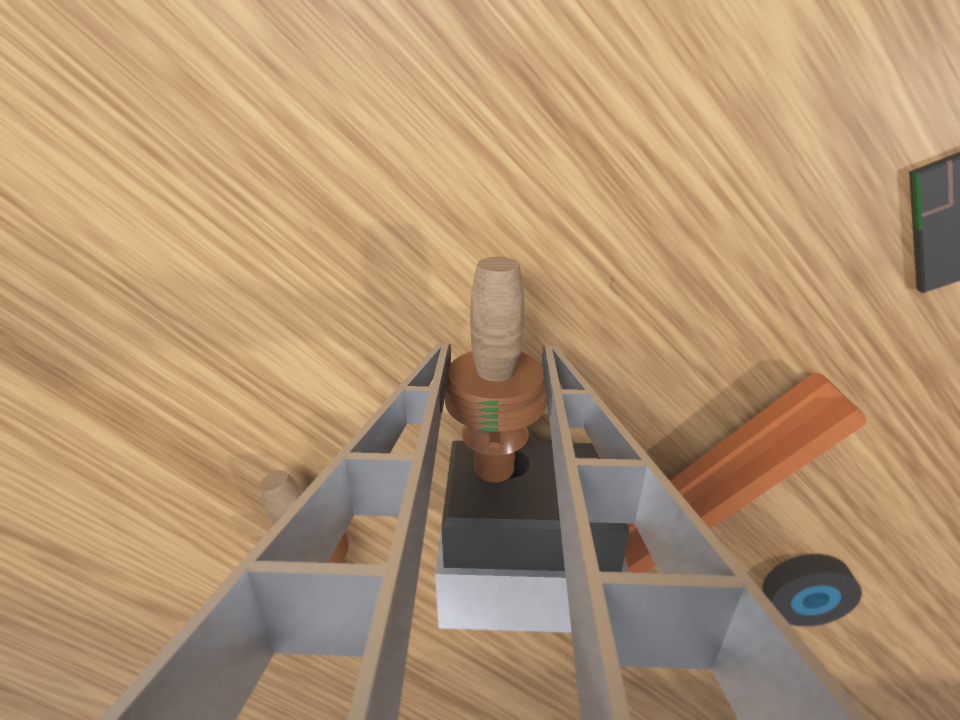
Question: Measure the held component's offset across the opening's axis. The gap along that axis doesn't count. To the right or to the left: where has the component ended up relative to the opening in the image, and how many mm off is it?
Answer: To the left, 4.6 mm

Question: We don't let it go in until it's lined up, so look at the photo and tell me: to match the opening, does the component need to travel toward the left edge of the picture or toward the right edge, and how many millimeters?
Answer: Toward the right edge, 4.6 mm

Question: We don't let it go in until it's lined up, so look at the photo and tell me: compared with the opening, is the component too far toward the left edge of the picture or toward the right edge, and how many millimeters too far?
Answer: Toward the left edge, 4.6 mm

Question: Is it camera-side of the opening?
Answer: Yes.

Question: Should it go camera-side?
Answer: No.
